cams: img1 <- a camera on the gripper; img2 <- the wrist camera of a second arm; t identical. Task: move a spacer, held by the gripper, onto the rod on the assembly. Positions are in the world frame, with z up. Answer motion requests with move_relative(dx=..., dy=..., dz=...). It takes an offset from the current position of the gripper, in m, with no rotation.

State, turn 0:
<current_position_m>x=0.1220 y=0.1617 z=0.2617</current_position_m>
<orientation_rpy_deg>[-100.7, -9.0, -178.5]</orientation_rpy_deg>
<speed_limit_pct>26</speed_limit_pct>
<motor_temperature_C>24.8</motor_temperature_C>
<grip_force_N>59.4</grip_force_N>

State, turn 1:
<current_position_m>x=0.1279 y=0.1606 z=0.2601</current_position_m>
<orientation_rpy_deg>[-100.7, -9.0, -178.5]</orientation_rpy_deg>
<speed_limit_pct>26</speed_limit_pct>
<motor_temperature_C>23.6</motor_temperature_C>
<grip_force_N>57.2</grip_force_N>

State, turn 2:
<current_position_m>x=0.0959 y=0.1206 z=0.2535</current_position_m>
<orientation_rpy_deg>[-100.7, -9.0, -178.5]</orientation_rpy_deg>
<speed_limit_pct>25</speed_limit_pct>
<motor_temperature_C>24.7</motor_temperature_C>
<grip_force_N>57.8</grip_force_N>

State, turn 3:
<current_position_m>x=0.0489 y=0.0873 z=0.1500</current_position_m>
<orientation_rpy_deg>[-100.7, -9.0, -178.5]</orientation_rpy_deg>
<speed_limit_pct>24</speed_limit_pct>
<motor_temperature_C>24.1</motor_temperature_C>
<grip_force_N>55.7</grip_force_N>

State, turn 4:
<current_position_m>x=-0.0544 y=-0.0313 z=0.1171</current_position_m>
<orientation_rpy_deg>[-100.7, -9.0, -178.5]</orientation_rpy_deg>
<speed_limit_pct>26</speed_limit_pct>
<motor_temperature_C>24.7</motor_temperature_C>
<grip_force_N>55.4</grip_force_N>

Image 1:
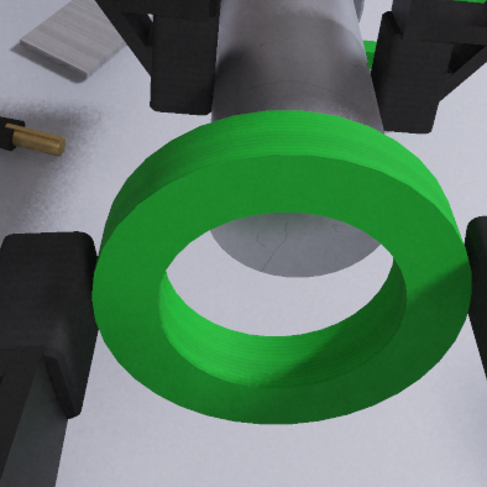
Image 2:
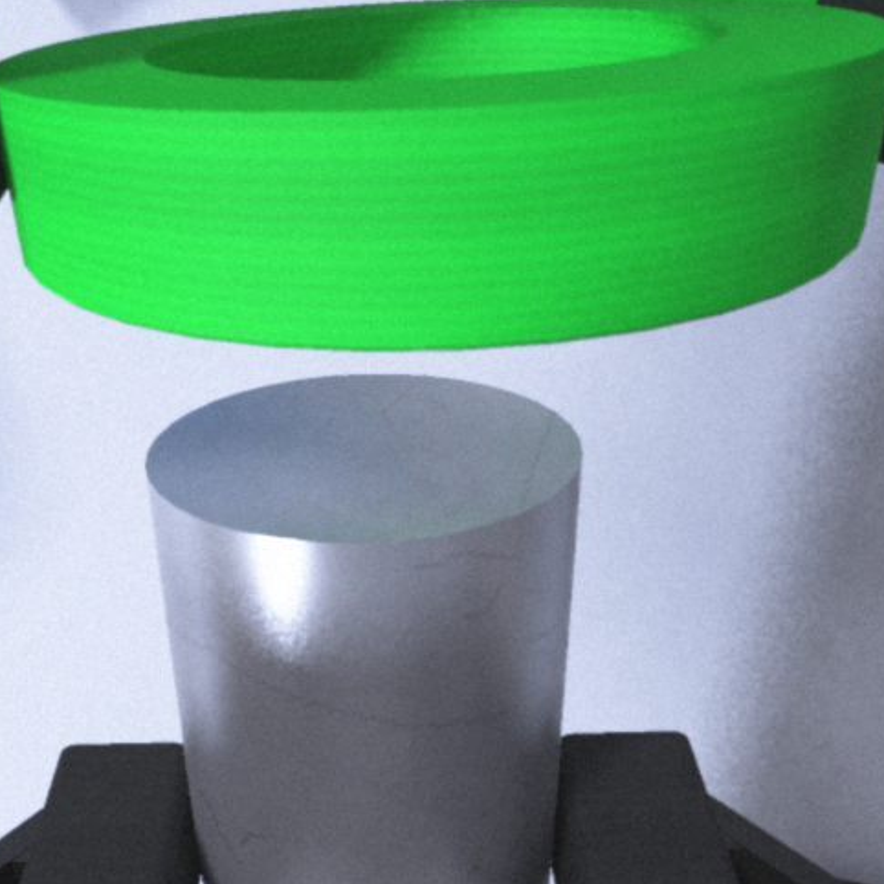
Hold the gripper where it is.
move_relative(dx=0.0000, dy=0.0000, dz=0.0000)

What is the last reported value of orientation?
[-100.7, -9.0, -178.5]

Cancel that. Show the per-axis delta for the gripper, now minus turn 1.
x=-0.1823 y=-0.1919 z=-0.1430
